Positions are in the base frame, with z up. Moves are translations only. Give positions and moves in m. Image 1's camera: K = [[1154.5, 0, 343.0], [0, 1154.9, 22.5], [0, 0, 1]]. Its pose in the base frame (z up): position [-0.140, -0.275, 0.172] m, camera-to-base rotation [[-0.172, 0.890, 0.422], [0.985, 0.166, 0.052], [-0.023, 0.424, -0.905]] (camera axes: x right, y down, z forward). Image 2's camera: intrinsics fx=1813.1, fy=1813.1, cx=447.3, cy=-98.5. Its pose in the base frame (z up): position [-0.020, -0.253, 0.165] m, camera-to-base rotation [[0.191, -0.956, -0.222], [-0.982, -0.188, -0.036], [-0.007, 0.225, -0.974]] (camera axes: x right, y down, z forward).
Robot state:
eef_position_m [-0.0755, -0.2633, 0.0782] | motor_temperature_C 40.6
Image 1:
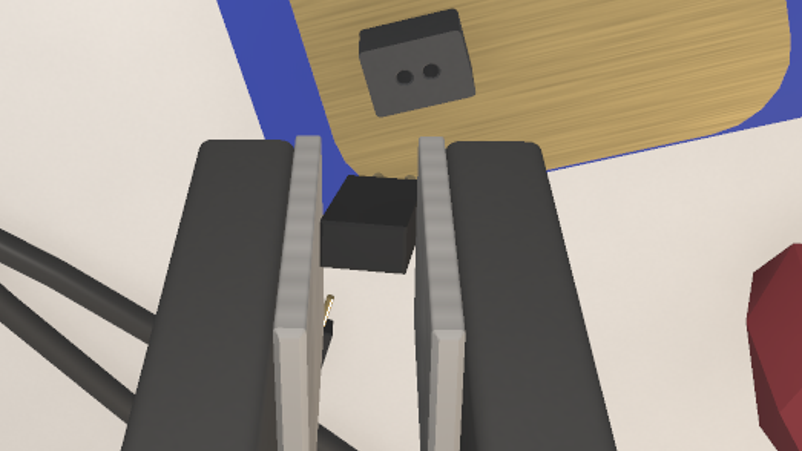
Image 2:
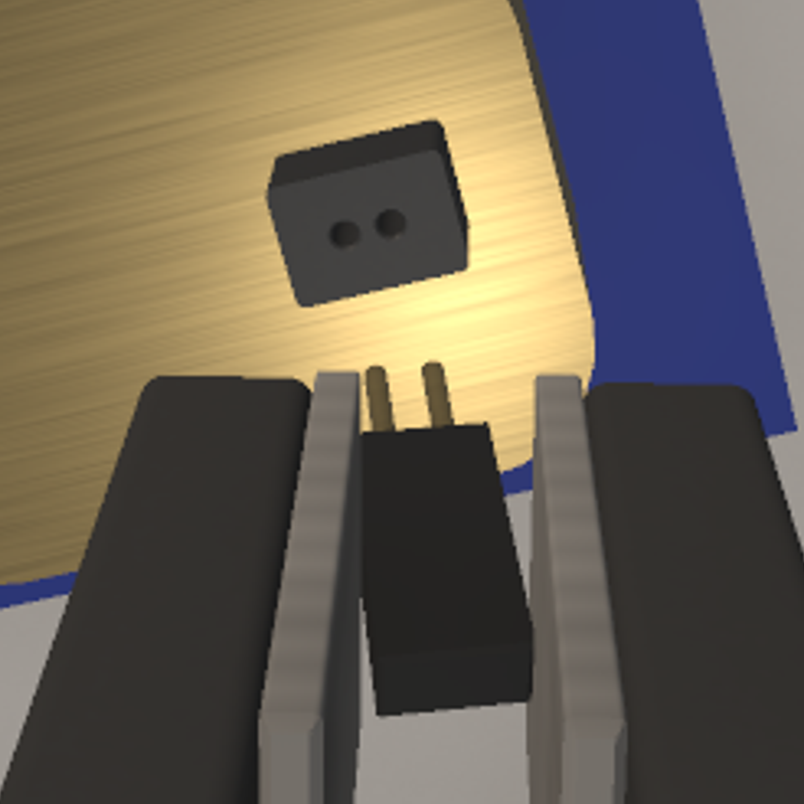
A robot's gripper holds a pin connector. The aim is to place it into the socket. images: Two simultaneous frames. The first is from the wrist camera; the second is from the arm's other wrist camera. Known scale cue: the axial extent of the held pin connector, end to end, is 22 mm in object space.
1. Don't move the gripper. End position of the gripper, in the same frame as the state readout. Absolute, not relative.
[-0.0755, -0.2633, 0.0782]
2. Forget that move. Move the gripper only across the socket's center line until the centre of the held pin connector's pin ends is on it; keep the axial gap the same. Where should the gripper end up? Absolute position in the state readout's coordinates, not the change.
[-0.0769, -0.2602, 0.0782]
